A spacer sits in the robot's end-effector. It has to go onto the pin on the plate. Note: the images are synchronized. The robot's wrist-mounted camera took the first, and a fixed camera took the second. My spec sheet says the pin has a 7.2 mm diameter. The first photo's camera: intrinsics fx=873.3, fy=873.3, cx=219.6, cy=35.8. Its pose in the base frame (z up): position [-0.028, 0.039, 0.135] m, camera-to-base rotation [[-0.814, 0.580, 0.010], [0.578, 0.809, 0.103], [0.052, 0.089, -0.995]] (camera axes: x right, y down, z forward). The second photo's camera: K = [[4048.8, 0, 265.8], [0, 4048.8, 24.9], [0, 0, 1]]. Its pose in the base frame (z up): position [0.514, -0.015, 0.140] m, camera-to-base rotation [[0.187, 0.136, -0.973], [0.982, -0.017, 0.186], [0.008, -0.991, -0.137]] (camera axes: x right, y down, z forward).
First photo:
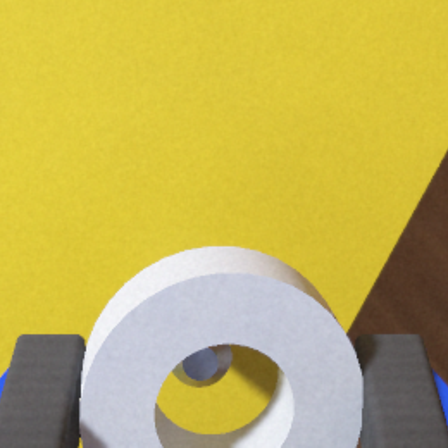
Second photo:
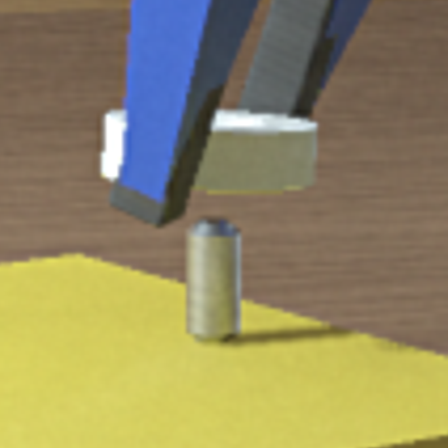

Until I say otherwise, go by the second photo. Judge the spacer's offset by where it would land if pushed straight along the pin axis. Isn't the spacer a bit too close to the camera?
No
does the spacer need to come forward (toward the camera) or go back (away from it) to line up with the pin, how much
forward, 1.9 mm
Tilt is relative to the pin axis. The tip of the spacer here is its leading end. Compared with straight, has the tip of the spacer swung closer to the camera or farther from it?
closer
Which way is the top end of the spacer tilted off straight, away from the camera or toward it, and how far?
Away from the camera, 4 degrees
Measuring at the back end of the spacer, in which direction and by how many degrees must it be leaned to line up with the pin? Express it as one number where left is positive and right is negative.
+2°
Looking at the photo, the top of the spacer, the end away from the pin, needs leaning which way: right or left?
left
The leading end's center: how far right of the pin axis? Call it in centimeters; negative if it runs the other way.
-0.06
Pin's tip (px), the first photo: (200, 363)
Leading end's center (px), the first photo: (215, 373)
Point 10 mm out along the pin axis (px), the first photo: (203, 409)
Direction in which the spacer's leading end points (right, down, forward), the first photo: [-0.13, -0.10, 0.99]
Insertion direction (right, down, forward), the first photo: [-0.05, -0.09, 0.99]
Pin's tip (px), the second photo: (213, 220)
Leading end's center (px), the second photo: (209, 179)
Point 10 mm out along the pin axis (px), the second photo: (214, 145)
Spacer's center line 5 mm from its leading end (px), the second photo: (210, 141)
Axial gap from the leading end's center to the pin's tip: 0.52 cm
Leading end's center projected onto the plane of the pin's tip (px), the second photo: (208, 217)
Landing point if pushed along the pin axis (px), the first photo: (213, 351)
